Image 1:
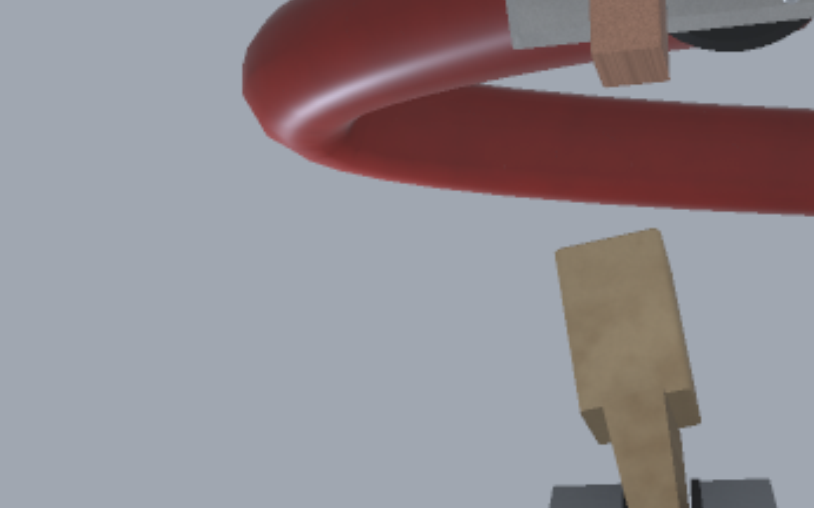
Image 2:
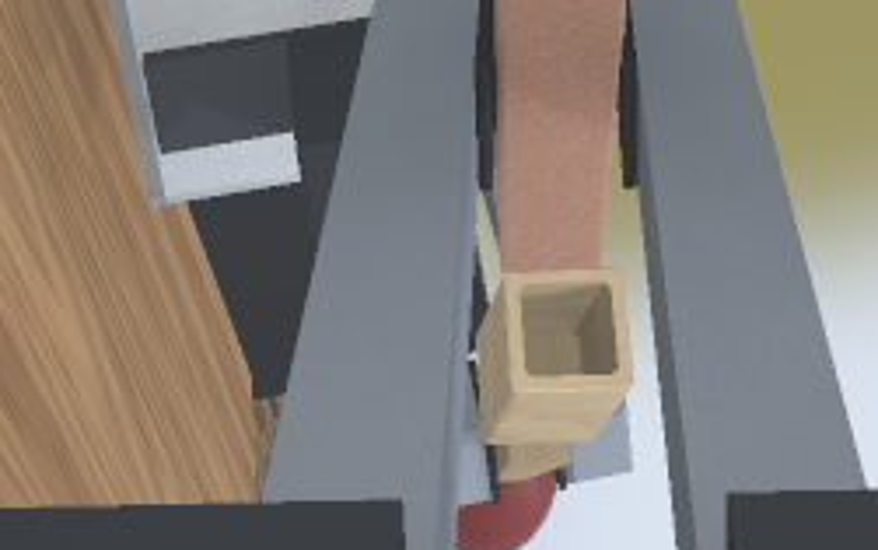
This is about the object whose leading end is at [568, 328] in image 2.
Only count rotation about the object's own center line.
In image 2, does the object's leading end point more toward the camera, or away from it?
Toward

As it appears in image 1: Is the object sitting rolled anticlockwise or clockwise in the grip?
Anticlockwise

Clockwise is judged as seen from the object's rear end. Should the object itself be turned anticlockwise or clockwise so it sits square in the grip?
Clockwise
